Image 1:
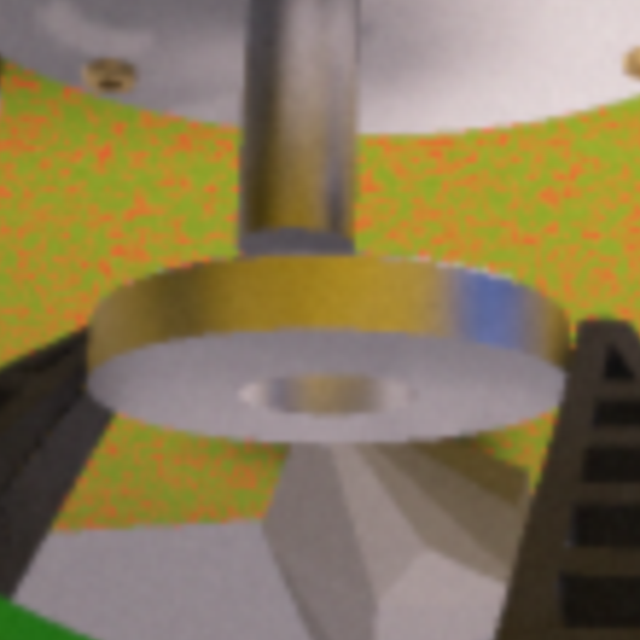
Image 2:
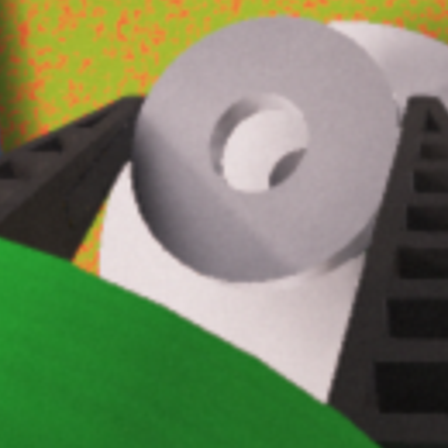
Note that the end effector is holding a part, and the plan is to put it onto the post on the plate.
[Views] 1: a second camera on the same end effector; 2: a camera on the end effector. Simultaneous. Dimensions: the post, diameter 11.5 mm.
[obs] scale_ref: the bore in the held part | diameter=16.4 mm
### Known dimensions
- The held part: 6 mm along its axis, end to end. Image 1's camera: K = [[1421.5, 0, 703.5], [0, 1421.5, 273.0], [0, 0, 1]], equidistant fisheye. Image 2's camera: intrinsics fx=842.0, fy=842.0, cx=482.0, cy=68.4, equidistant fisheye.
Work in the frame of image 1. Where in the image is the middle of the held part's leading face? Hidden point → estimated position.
(329, 329)
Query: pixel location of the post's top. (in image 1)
(295, 247)
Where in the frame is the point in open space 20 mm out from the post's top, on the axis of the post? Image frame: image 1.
(294, 458)
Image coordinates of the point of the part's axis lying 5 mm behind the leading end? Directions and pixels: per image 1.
(329, 382)
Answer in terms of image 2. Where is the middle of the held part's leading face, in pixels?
(269, 156)
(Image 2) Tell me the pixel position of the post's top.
(300, 180)
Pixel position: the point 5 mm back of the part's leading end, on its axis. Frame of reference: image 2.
(260, 144)
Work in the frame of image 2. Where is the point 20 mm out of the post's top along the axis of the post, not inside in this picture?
(264, 132)
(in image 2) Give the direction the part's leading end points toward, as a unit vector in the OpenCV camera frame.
[0.08, 0.45, 0.89]
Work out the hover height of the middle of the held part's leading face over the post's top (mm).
7.9 mm
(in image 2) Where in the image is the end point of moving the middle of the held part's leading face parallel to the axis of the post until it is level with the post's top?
(283, 173)
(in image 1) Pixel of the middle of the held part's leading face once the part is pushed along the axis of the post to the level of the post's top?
(330, 248)
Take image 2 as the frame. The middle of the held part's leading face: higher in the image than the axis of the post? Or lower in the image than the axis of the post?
Higher
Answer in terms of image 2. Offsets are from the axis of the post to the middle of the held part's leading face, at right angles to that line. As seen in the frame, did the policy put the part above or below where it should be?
Above
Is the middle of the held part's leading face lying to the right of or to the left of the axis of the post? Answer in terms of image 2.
Left
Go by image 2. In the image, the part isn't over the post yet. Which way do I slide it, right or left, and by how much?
Right, 3.1 mm
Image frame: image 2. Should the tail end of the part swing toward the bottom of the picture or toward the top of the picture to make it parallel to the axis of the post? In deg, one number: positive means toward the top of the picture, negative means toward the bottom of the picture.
1
